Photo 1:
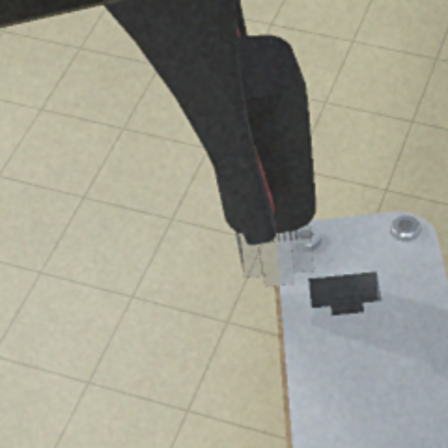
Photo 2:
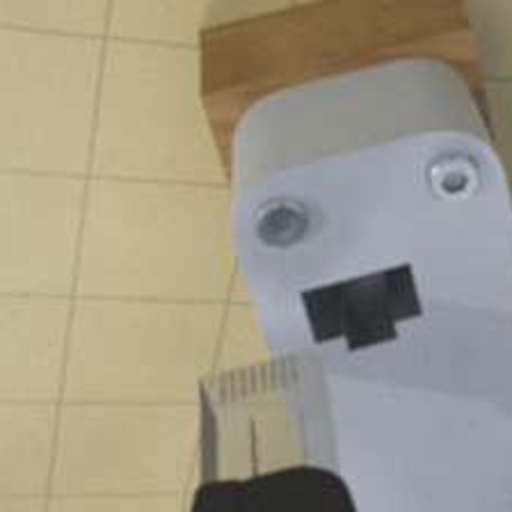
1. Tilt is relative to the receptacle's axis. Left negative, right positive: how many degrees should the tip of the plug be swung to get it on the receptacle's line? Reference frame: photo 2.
2°
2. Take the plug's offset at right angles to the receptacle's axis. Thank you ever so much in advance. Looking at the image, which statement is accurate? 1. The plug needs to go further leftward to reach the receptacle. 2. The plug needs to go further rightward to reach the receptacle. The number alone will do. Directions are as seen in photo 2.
2
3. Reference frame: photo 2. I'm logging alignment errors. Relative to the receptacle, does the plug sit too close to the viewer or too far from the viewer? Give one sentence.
It sits too far from the viewer.
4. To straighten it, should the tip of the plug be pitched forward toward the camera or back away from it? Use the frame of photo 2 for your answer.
The tip should be pitched back away from the camera.
